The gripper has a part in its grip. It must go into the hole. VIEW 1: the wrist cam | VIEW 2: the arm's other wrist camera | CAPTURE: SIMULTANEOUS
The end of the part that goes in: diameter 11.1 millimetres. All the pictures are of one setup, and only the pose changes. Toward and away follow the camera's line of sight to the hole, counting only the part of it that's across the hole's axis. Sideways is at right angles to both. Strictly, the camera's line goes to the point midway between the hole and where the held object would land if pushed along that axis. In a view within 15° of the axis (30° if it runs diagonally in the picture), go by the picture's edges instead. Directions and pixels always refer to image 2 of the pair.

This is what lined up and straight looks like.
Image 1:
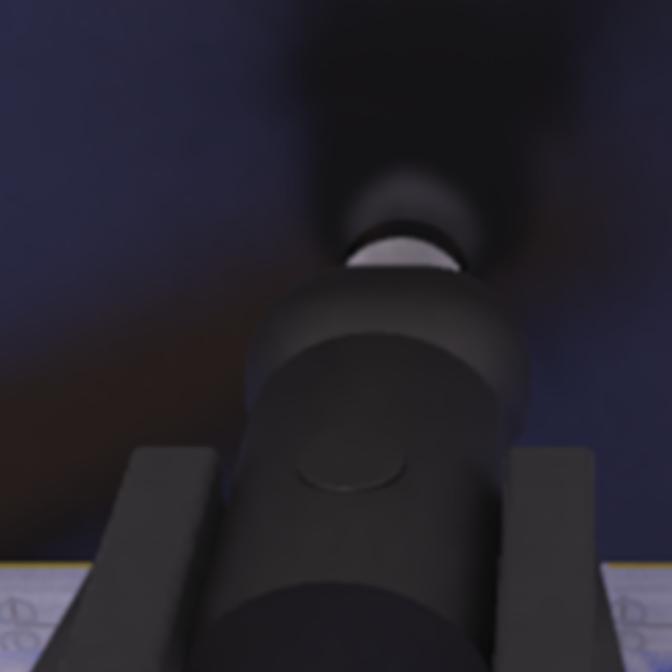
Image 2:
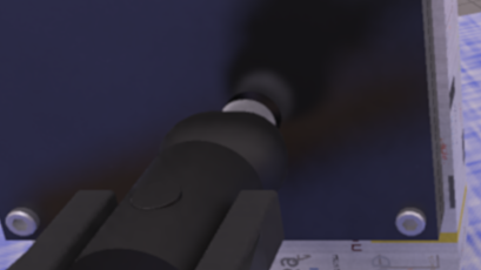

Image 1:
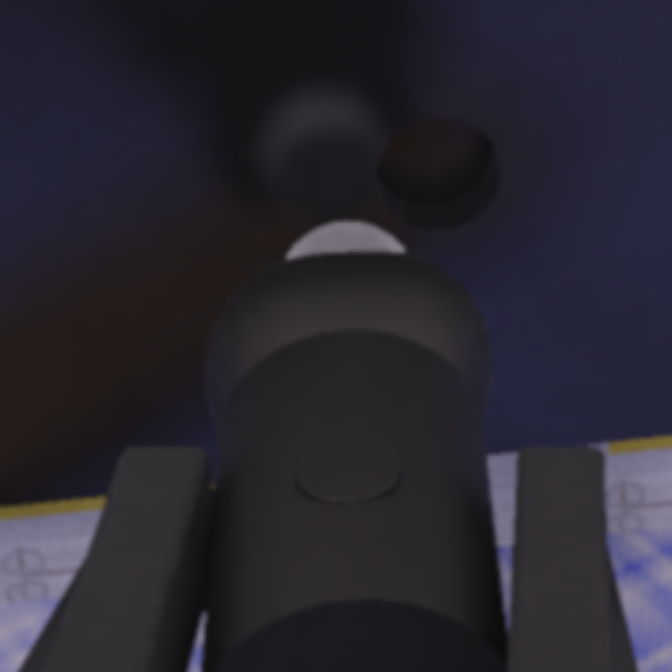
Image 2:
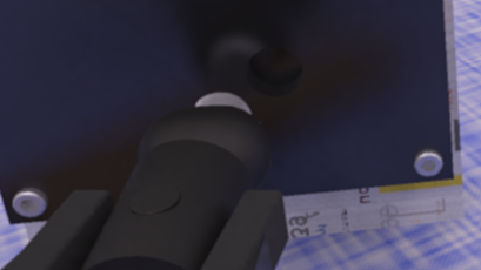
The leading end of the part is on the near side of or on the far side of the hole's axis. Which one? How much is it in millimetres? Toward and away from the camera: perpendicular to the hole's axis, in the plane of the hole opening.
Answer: Far side, 6.8 mm

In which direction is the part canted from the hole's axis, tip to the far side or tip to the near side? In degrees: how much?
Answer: Near side, 4°

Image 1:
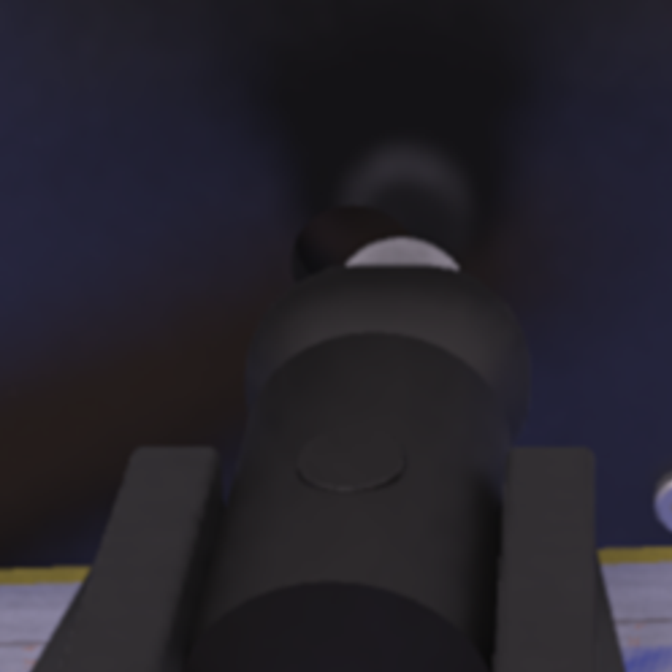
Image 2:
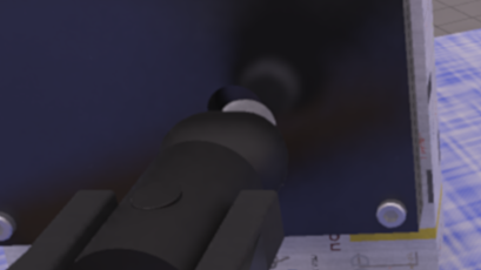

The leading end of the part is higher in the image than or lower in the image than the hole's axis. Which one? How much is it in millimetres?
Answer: Higher, 0.3 mm

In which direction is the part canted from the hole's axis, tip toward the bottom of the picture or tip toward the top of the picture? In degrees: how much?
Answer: Up, 3°

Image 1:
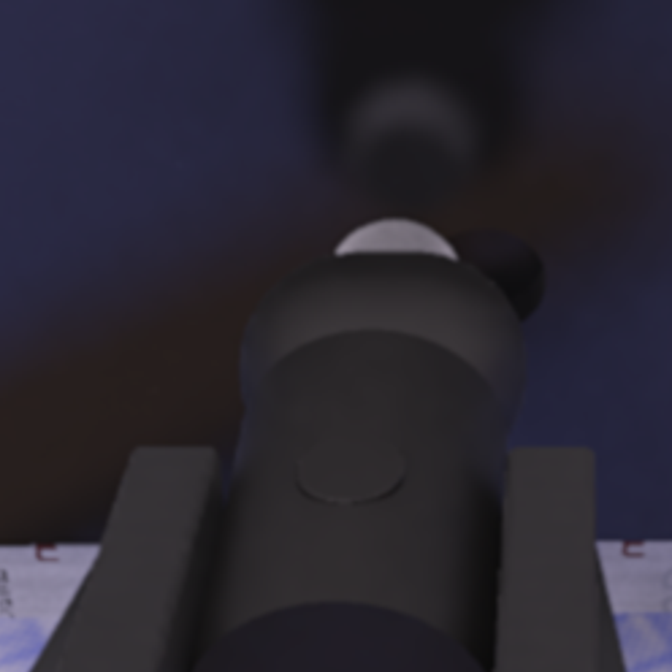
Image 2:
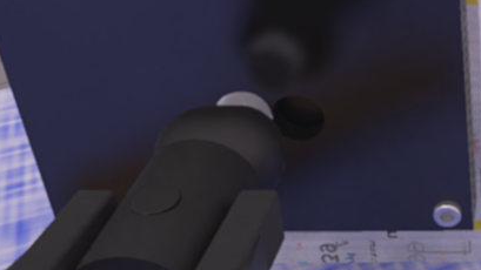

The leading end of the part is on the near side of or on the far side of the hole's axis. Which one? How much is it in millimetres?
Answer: Near side, 2.4 mm

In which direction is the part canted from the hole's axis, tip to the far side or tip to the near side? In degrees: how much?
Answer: 0°
